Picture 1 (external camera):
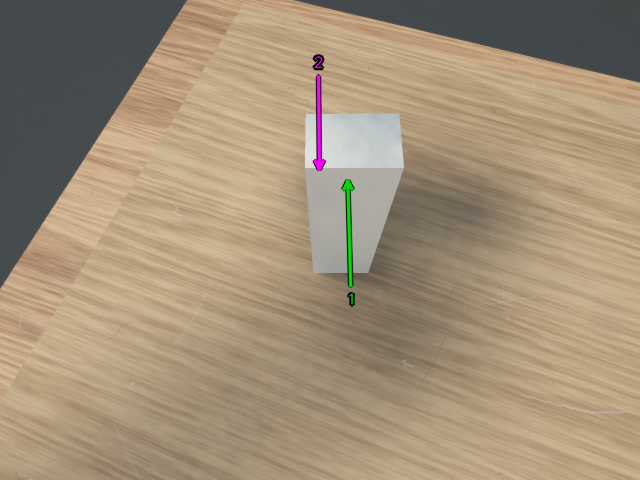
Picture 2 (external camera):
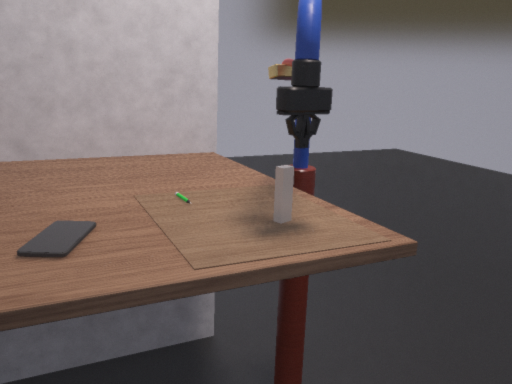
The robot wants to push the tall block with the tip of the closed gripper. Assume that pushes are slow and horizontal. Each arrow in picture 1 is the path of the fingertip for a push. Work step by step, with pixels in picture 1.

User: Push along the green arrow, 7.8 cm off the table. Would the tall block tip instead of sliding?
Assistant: Center of mass: [345, 214]
Path: [350, 285] to [347, 181]
The push is 7.8 cm up, and the edge of the base is 1.0 cm past the center of mass.
Tipping takes table friction over about 0.1, and most tables have more.
Answer: Yes
